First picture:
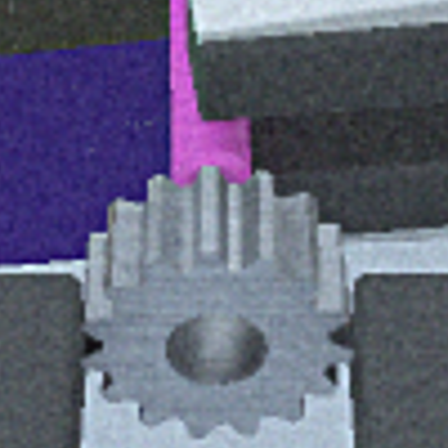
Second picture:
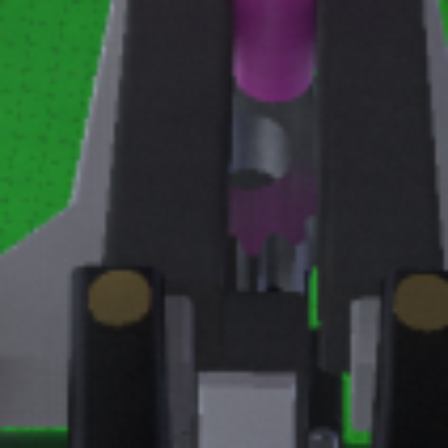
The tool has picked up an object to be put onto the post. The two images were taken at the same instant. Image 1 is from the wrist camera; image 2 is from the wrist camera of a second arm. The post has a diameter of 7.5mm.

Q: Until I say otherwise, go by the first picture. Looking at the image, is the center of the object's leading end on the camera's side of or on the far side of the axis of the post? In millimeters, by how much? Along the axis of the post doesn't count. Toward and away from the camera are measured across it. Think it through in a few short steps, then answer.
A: The first picture: leading end at (216, 263), post at (212, 187)
The second picture: leading end at (248, 151), post at (274, 76)
Let g be the gap along the axis, d the offset away from the first picture's camera, and s the offset to the right in the first picture
s ≈ 0.0 mm
In the first picture it looks 6.8 mm out along the axis: 0.67 g + 0.74 d = 6.8
In the second picture it looks -2.5 mm across the axis (right is positive): 1.0 d - 0.03 s = -2.5
Solving: g = 12.9 mm, d = -2.5 mm
Final answer: 2.5 mm to the camera's side
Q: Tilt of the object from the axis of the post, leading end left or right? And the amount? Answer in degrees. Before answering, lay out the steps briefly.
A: Leading end at (216, 263)
10 mm back along its center line: (216, 345)
If it were straight, that would be at (220, 346)
The difference has a component of 3.7 px left
At about 11.79 px/mm, that's 3.7 / 11.79 = 0.3 mm
Its back end leans asin(0.3 / 10) = 2° that way, so its leading end points right
Final answer: 2° right
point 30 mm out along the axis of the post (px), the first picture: (223, 430)
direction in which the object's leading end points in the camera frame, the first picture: [0.02, -0.67, 0.75]
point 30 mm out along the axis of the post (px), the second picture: (272, 242)
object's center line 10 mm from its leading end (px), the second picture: (248, 202)
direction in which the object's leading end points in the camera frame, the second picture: [-0.01, -0.66, -0.75]
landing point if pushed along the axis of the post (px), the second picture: (247, 75)
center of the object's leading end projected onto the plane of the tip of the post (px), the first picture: (212, 167)
